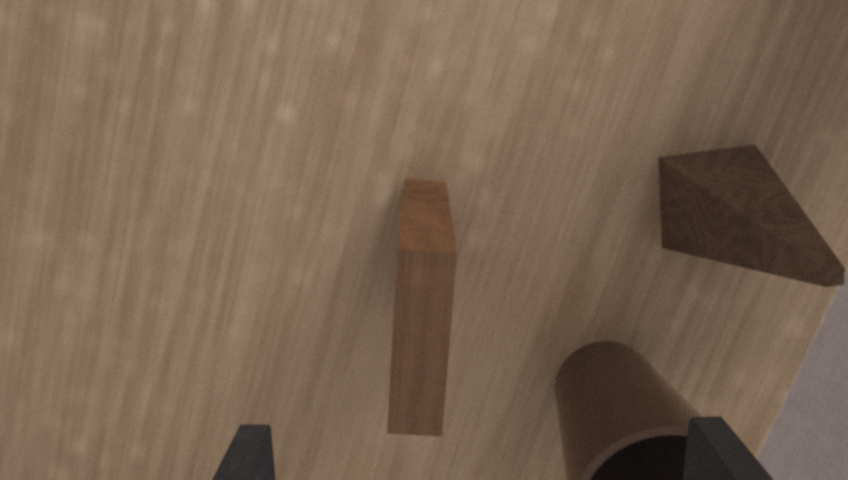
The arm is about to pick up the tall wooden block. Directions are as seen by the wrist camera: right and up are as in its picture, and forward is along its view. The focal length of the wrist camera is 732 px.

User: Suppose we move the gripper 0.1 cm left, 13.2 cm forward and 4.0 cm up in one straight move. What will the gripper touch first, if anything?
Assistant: Nothing
